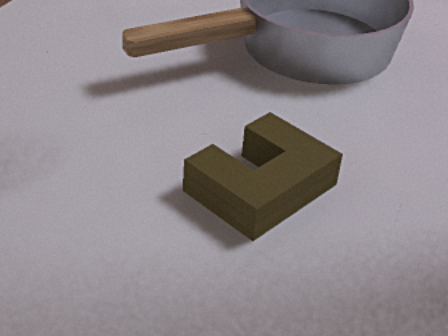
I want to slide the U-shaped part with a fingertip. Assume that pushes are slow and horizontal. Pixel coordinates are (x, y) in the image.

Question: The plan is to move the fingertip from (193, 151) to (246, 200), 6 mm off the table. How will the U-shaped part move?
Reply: It slides, and turns counterclockwise by about 35° (seen from above).
